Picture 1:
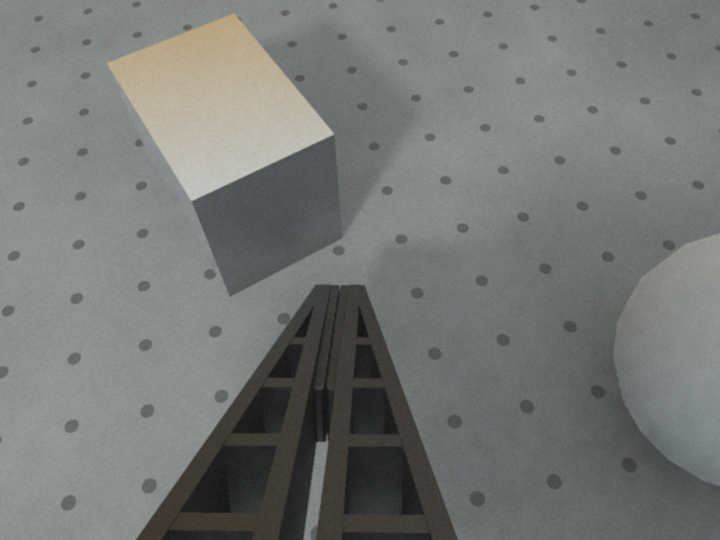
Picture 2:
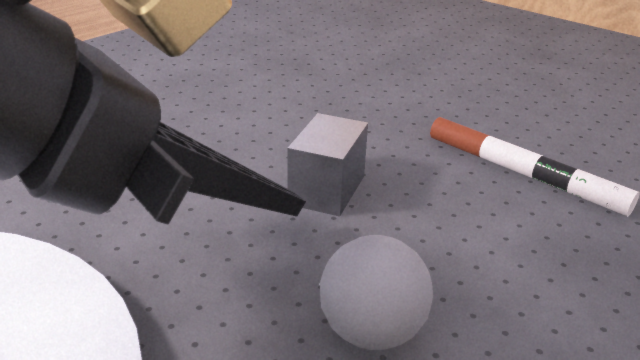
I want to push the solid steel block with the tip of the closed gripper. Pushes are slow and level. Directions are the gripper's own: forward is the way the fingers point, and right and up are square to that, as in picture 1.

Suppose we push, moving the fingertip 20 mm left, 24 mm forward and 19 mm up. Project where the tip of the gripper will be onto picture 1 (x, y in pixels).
(260, 193)

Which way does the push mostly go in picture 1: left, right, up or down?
up

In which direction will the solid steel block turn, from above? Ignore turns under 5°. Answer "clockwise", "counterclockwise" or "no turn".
no turn
